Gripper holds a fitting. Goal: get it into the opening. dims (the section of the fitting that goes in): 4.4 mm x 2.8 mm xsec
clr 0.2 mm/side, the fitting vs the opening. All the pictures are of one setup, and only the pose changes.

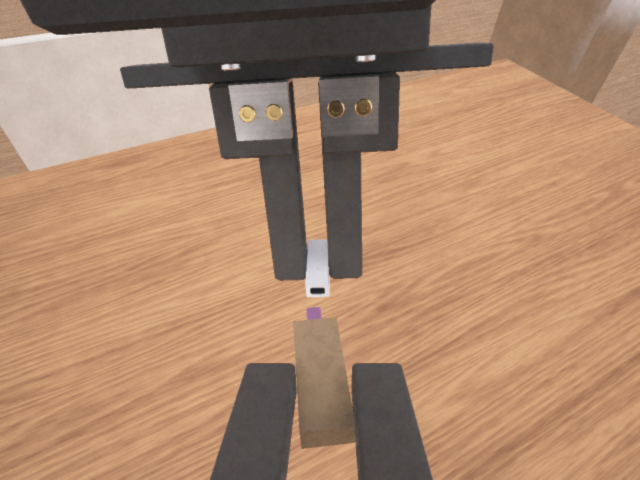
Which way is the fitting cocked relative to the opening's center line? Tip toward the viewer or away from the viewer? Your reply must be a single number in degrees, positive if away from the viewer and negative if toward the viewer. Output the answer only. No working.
+4.9
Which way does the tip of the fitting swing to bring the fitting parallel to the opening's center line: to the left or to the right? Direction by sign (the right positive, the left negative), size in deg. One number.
+6.4
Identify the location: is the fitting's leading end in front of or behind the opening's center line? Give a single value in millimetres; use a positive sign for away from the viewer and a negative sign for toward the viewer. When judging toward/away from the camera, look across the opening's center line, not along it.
-10.0
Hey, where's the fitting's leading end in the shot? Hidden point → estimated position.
(313, 310)
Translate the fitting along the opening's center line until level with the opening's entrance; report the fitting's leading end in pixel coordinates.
(314, 271)

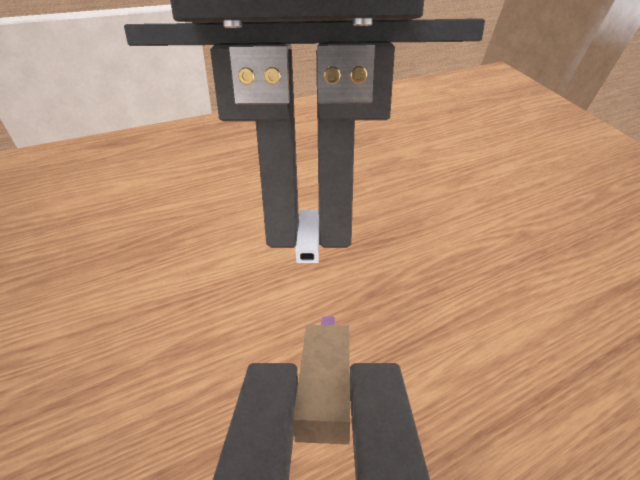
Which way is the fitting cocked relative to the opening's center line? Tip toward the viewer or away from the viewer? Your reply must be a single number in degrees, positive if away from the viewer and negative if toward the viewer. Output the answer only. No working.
+14.1
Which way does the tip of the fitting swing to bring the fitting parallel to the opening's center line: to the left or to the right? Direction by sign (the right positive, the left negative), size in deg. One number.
-2.3
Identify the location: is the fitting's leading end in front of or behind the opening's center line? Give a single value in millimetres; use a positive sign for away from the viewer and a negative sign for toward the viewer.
-0.4
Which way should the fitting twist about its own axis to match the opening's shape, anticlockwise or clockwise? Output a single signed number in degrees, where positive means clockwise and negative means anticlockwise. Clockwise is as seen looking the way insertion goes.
+0.4
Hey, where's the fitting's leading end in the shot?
(328, 319)
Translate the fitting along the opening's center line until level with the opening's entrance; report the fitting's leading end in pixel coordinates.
(329, 256)

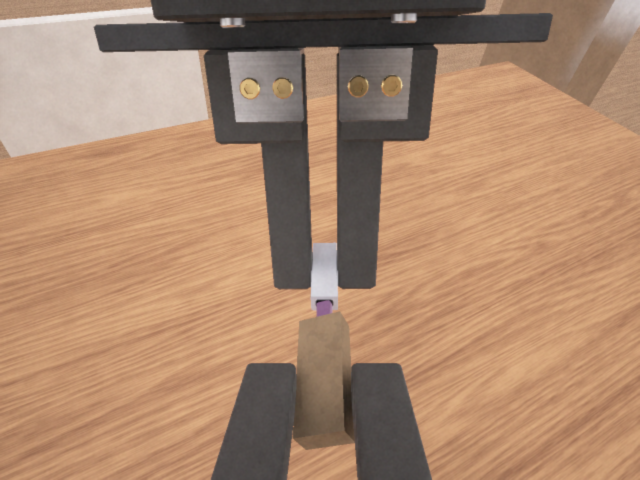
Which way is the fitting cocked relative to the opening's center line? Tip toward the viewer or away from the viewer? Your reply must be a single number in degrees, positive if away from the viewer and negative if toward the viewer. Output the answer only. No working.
-1.5
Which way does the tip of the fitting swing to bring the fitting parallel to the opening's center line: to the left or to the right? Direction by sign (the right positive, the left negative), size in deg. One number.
+0.4
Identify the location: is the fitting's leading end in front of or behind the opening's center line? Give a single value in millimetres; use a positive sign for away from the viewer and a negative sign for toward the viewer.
0.0
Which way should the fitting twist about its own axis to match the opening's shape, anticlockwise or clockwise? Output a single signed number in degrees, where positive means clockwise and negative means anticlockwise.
+20.7
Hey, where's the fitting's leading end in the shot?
(324, 303)
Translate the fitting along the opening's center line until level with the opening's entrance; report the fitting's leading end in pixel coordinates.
(324, 303)
